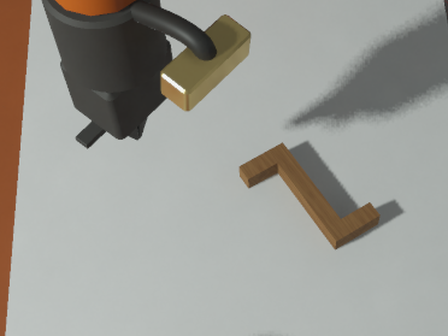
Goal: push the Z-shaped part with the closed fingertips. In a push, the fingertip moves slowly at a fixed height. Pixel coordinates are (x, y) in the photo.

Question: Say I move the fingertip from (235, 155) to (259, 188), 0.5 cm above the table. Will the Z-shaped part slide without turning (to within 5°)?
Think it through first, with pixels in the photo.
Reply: In the photo, it goes mostly down.
The center of mass is at (308, 195).
The push's line passes left of the center of mass.
Pushing down, left of the center of mass, turns it counterclockwise.
Answer: No.
